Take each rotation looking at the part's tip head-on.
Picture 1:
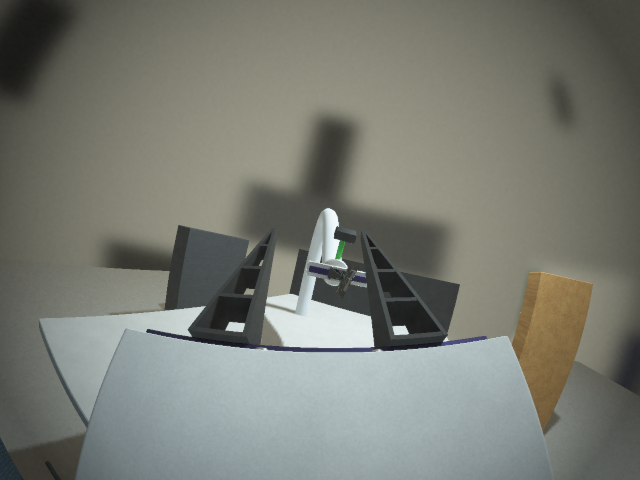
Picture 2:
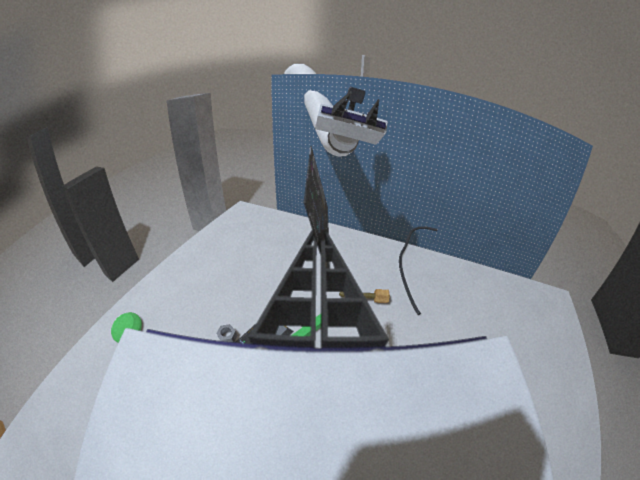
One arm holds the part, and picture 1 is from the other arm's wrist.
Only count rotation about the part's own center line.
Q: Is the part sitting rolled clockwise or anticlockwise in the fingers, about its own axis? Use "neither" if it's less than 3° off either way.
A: clockwise

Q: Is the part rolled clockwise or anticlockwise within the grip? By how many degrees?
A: 15° clockwise
